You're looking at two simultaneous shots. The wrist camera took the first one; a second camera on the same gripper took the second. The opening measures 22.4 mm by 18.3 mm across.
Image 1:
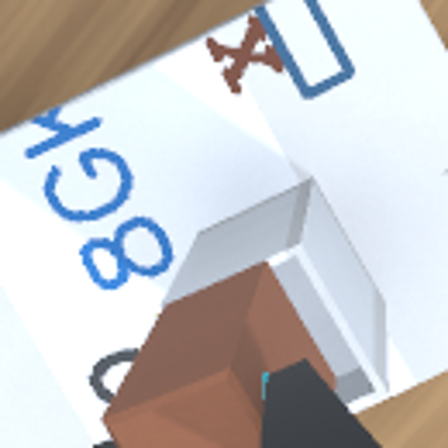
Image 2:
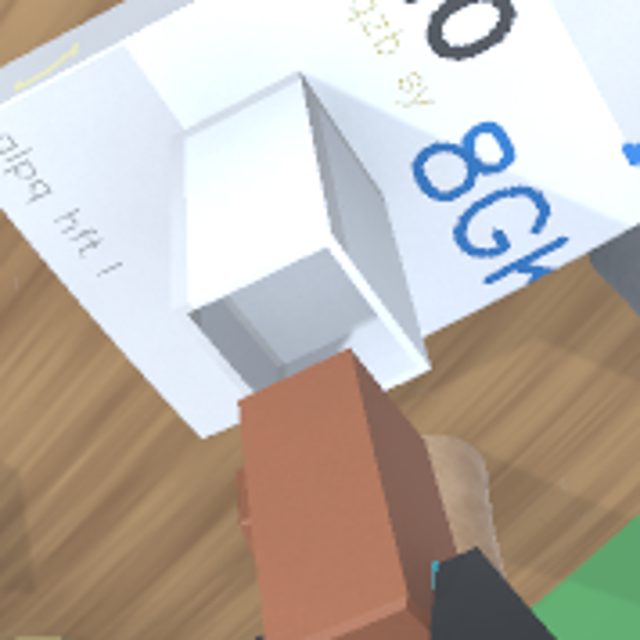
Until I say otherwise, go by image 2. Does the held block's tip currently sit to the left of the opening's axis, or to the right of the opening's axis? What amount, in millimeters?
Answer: right, 1.7 mm
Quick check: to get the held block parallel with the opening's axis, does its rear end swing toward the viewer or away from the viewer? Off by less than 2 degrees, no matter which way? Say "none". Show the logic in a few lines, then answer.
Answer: If it were straight, the held block would be seen about 44° from end-on
It's seen about 44° from end-on
Its rear end leans 44 - 44 = 0°
So: none
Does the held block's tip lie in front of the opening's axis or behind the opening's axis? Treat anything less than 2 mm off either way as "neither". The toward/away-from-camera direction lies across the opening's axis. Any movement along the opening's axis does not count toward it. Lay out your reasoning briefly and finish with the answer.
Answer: Image 2: tip at (332, 418), opening at (305, 342)
Image 1: tip at (250, 340), opening at (273, 353)
Let g be the gap along the axis, d the offset away from image 2's camera, and s the offset to the right in image 2
s ≈ 1.7 mm
In image 2 it looks 9.3 mm out along the axis: 0.66 g + 0.76 d - 0.01 s = 9.3
In image 1 it looks -1.1 mm out along the axis: 0.37 g - 0.89 d + 0.25 s = -1.1
Solving: g = 8.2 mm, d = 5.1 mm
So: behind
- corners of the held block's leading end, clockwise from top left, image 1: (173, 305), (264, 265), (328, 373), (237, 412)
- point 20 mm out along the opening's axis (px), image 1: (260, 413)
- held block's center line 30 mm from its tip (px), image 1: (218, 441)
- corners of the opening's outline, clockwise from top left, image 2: (186, 313), (326, 246), (417, 367), (285, 428)
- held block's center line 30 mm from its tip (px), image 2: (374, 618)
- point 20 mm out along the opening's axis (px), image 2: (324, 462)
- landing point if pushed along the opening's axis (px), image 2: (324, 371)
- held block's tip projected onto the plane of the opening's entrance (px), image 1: (256, 319)
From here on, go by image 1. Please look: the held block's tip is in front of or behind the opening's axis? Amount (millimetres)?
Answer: in front, 4.4 mm
